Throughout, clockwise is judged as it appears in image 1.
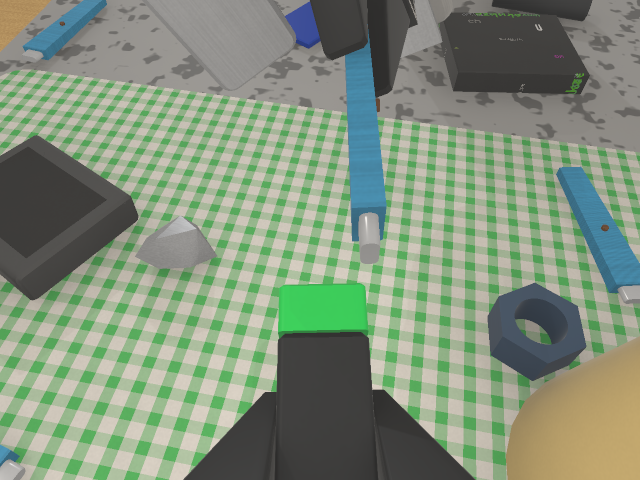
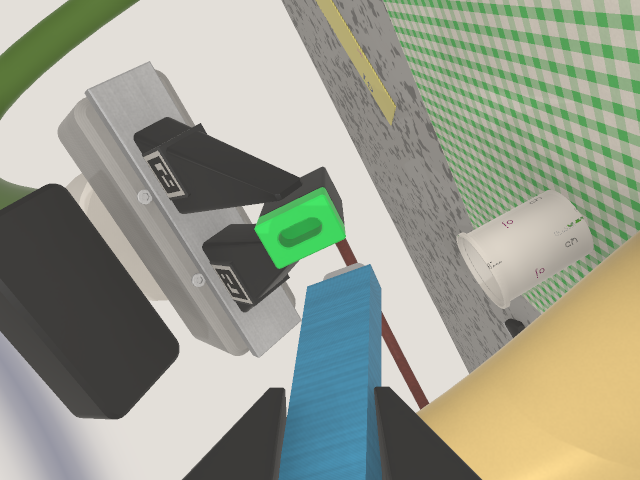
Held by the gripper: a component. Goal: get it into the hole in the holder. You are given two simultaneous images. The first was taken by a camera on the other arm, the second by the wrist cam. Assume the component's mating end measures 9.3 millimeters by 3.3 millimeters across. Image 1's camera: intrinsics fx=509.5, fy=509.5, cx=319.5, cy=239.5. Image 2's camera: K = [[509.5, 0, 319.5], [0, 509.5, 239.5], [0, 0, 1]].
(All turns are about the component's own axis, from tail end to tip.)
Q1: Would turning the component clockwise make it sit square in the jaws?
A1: No
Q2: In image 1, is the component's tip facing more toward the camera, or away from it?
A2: Toward
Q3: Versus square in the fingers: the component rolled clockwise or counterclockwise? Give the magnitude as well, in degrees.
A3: Clockwise, 23°
